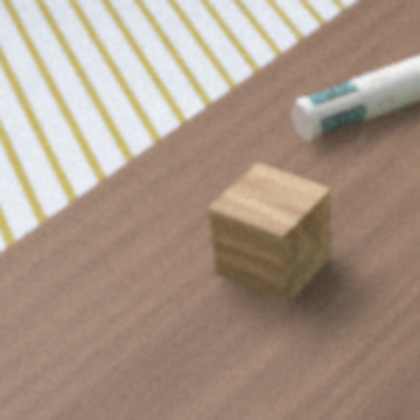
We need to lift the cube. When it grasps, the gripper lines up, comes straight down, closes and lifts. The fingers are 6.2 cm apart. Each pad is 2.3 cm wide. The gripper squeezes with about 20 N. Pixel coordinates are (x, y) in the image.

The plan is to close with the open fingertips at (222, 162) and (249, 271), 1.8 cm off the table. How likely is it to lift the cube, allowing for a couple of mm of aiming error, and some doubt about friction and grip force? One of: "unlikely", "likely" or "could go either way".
could go either way
